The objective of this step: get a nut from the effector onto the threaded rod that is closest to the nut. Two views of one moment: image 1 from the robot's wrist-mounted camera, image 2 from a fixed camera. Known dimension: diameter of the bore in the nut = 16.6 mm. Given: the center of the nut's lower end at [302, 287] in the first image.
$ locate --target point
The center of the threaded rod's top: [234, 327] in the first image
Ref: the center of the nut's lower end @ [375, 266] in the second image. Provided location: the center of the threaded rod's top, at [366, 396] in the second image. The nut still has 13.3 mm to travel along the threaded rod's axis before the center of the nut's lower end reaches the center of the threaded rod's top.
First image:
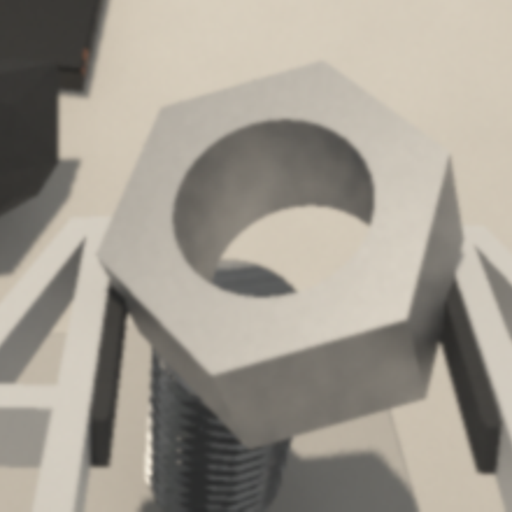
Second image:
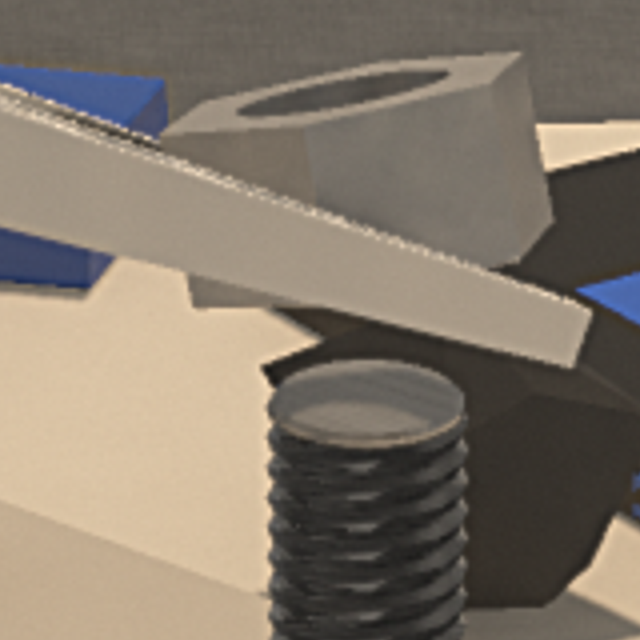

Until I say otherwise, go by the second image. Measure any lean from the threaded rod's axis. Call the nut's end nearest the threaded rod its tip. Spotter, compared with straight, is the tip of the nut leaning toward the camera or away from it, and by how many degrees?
Toward the camera, 13°

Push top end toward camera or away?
toward

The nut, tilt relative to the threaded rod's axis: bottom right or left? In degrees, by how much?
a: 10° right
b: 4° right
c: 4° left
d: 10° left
a

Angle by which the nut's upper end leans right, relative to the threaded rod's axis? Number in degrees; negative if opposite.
-10

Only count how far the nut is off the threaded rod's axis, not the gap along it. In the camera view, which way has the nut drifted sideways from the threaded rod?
To the right

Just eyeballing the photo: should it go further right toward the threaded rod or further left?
It should go further left.

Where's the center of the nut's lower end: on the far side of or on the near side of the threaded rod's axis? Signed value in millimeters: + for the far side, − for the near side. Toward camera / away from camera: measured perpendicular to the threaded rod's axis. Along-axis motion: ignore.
-5.8
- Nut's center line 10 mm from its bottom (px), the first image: [280, 227]
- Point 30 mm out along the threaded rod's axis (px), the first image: [262, 142]
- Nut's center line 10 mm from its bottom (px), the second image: [351, 139]
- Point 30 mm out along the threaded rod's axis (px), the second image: [366, 34]
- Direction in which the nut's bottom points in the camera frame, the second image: [0.18, 0.97, 0.16]
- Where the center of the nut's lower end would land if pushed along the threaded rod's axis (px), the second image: [375, 426]
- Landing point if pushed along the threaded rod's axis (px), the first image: [286, 359]

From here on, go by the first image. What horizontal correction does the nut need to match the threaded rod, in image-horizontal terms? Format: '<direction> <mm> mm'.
left 5.4 mm

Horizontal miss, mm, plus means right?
5.4 mm
